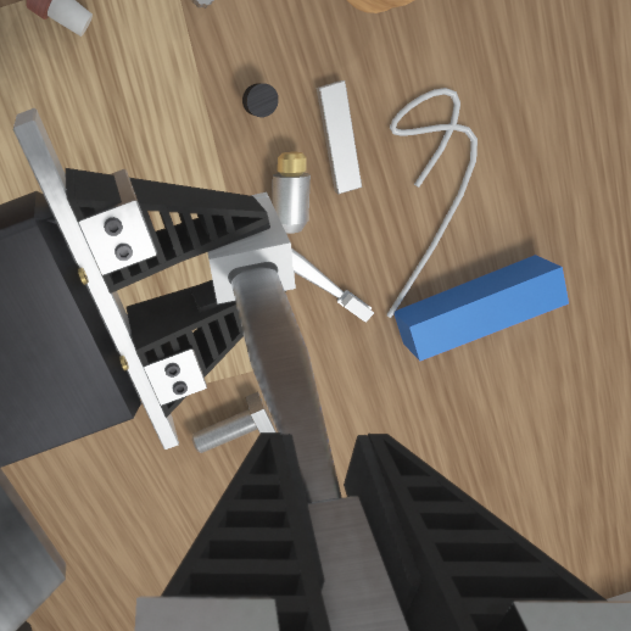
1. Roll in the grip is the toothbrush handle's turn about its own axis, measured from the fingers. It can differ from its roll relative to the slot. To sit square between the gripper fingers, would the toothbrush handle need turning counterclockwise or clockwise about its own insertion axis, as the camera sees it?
Clockwise
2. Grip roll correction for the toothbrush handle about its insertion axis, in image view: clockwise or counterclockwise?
clockwise
